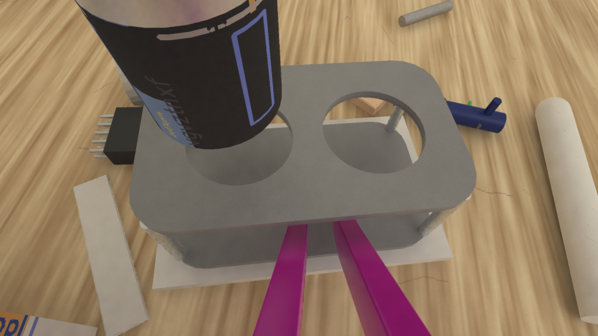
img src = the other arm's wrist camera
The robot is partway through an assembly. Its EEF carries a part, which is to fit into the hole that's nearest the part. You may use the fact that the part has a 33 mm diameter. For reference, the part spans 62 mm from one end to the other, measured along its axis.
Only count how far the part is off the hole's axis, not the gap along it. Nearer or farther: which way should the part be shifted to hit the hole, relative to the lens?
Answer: Farther

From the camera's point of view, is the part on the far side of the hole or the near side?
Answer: The near side

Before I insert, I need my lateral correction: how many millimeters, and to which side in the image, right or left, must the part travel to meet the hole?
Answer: 3.4 mm, right

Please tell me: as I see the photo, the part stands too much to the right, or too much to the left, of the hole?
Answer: Too much to the left

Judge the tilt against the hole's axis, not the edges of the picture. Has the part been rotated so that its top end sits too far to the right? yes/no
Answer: no

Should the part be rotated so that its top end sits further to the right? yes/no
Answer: yes

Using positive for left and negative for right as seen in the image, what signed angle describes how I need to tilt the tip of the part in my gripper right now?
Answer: 3°

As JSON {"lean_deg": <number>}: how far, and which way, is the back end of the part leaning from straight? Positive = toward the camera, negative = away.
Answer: {"lean_deg": 4}

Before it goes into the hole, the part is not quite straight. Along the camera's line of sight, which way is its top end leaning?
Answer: Toward the camera

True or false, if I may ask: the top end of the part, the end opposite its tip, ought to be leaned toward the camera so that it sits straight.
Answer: False
